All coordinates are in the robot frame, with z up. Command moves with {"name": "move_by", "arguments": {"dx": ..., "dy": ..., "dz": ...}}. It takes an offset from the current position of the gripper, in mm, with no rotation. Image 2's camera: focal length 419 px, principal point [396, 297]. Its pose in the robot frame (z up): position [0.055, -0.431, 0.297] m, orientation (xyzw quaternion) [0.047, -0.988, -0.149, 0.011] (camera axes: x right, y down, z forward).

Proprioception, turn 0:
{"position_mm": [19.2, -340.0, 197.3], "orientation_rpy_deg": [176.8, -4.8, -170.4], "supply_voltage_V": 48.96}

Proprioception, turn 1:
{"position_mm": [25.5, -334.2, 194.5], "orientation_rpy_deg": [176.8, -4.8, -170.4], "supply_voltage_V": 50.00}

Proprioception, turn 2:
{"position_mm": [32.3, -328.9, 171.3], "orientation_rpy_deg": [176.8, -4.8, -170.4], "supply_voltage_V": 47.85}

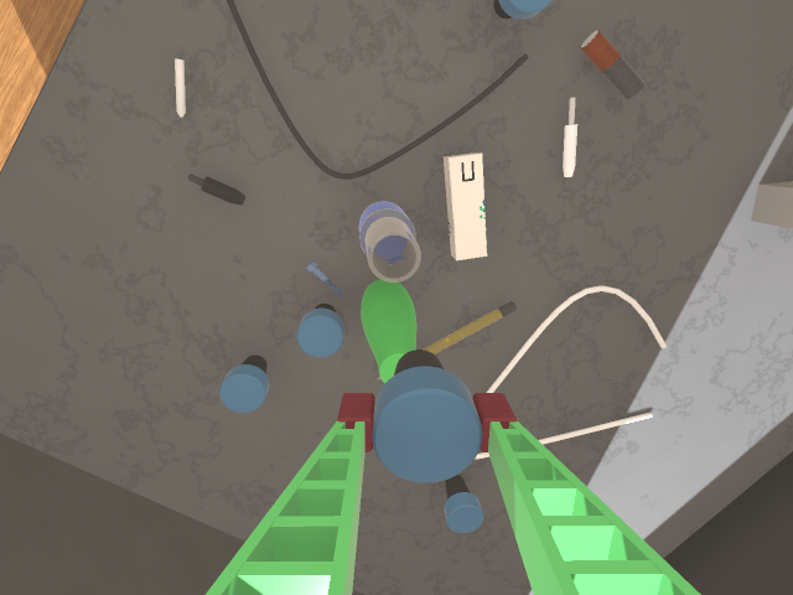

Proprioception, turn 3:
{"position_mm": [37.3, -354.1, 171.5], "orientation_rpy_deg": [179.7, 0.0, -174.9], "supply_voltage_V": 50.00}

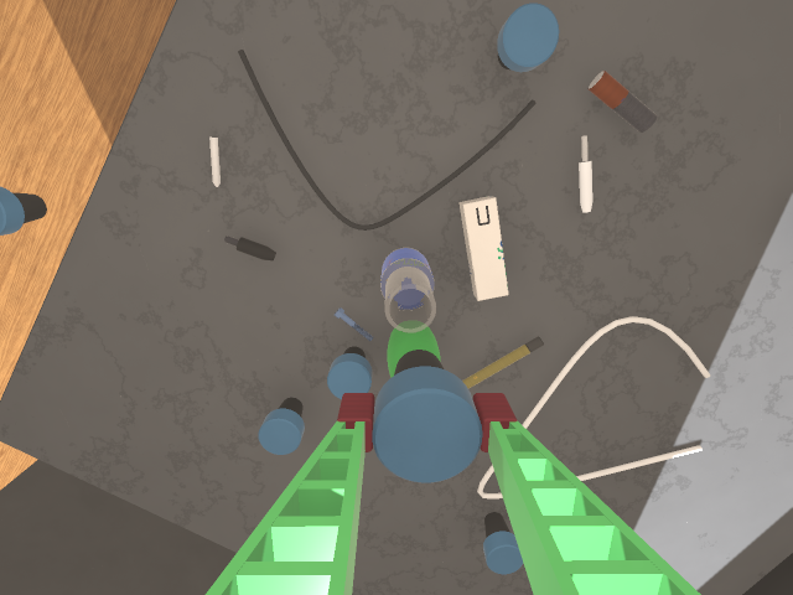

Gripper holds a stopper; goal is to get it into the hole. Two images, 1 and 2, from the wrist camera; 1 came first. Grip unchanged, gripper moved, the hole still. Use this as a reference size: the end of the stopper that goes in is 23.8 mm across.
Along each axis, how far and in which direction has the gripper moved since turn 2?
[5.0, -25.2, 0.2]

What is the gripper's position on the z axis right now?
171.5

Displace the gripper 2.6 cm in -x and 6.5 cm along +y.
{"name": "move_by", "arguments": {"dx": -26.0, "dy": 65.0, "dz": 0.0}}

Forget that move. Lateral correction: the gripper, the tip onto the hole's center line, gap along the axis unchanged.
{"name": "move_by", "arguments": {"dx": 0.1, "dy": 0.2, "dz": 0.0}}
